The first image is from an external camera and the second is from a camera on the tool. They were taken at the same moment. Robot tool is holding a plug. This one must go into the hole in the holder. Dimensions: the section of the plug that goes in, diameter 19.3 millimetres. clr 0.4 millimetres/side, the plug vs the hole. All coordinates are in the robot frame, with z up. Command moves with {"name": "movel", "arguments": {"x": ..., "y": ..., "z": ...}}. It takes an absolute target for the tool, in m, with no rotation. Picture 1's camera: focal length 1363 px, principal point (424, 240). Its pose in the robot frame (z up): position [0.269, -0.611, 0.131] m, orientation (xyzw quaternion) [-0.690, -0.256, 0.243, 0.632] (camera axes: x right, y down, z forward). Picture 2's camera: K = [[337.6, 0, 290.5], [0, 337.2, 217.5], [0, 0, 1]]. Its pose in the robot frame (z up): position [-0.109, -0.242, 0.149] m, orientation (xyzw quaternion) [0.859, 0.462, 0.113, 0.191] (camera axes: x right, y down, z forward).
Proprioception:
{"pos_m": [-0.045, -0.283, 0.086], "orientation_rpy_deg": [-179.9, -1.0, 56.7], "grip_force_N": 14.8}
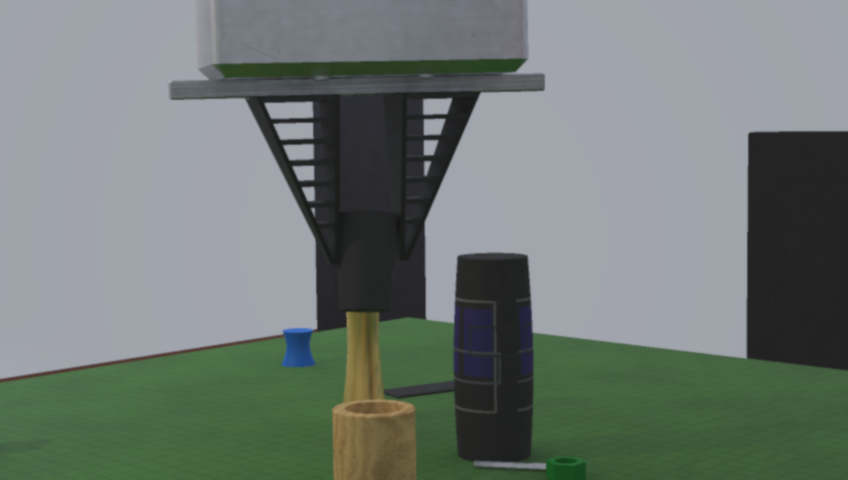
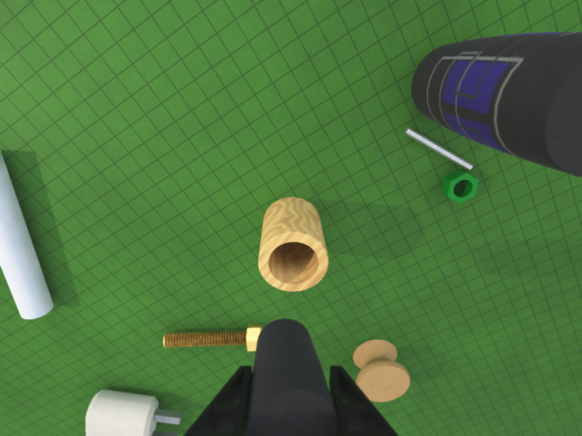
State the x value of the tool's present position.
-0.045 m
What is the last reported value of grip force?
14.8 N
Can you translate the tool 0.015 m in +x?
{"name": "movel", "arguments": {"x": -0.030, "y": -0.283, "z": 0.086}}
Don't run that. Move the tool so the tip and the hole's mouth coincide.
{"name": "movel", "arguments": {"x": -0.049, "y": -0.276, "z": 0.052}}
